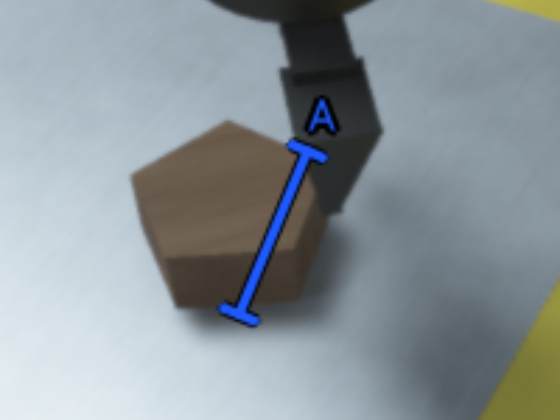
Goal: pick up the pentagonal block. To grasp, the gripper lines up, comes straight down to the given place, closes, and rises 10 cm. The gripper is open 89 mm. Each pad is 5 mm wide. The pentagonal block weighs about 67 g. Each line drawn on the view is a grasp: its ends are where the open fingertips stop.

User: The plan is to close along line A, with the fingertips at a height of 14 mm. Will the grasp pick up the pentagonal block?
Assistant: Yes
